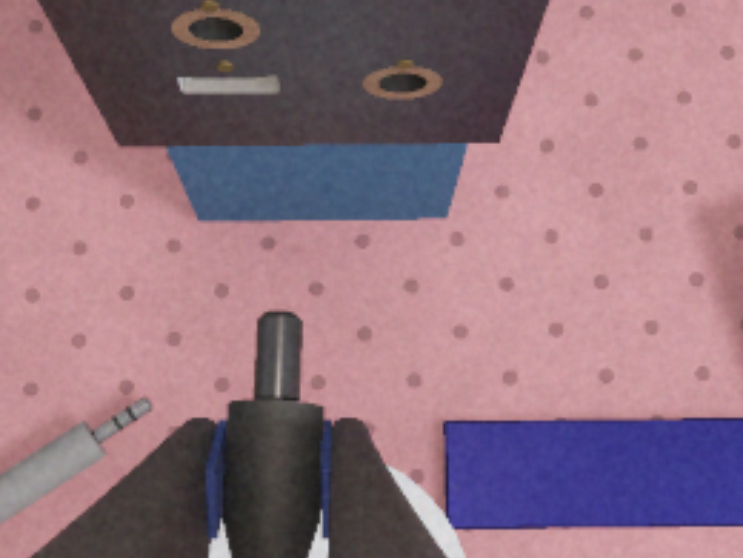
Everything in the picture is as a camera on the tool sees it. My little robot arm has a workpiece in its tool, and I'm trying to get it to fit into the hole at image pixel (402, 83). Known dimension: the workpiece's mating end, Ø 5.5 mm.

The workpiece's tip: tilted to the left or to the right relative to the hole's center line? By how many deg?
3 degrees right
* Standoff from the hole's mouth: 31 mm
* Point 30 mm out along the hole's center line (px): (406, 316)
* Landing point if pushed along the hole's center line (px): (280, 67)
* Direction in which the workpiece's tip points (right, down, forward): [0.04, -0.99, 0.14]
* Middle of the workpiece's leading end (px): (280, 314)
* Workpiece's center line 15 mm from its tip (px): (274, 440)
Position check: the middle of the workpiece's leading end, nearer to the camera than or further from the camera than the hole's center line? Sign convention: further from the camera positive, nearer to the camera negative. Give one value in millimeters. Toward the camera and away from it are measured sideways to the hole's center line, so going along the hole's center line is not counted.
-5
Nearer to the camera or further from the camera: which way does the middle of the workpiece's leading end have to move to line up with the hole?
Further
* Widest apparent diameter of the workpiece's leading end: 32 px
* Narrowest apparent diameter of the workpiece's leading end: 7 px
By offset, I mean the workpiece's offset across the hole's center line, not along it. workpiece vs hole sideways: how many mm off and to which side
15 mm, left
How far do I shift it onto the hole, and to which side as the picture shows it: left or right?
15 mm to the right
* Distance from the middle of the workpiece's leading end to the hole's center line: 16 mm
